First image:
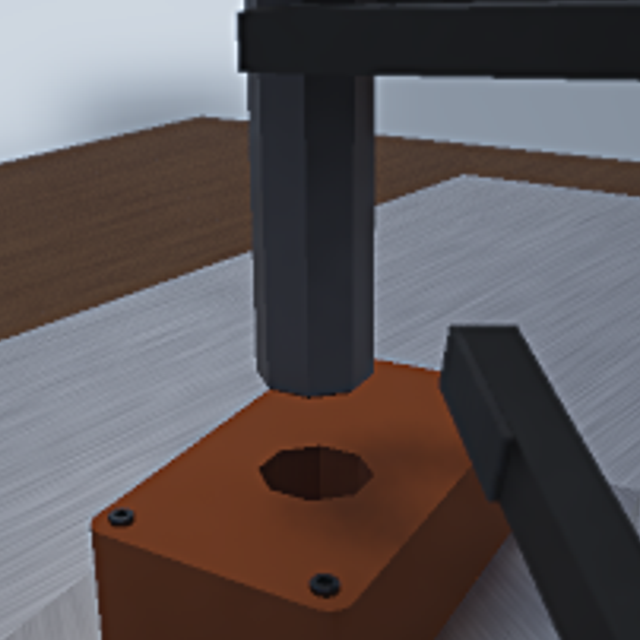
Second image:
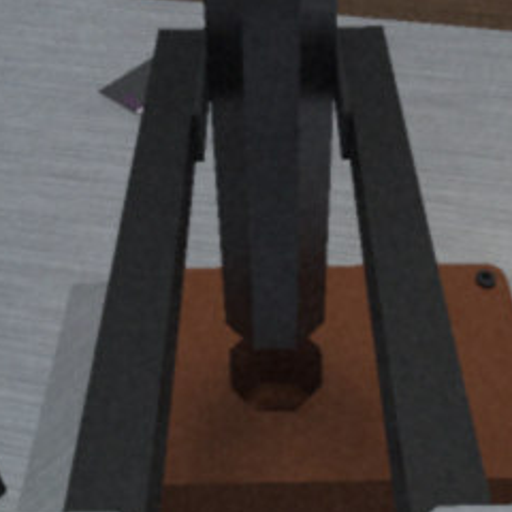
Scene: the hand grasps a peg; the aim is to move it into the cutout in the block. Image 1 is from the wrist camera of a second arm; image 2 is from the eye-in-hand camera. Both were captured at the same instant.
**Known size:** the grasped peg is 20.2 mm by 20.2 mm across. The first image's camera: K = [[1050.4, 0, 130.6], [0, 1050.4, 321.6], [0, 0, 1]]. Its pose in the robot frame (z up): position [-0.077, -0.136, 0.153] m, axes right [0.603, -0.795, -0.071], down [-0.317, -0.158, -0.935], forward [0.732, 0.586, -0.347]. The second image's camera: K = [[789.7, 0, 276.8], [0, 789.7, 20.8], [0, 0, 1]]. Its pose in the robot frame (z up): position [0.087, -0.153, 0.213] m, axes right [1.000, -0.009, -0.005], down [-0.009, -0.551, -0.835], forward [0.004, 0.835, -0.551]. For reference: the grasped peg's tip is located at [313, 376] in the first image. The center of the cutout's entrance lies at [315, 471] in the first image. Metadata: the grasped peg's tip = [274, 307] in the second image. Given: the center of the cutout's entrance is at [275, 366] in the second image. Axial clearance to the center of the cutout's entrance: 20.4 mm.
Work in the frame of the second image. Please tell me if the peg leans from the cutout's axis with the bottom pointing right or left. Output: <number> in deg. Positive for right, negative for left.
0
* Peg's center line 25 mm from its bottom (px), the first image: [312, 249]
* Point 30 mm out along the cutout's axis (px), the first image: [313, 329]
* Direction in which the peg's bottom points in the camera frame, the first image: [0.07, 0.93, 0.35]
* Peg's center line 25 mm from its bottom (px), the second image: [273, 225]
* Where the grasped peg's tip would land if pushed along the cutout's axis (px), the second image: [275, 366]
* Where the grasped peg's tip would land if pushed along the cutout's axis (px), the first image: [314, 471]
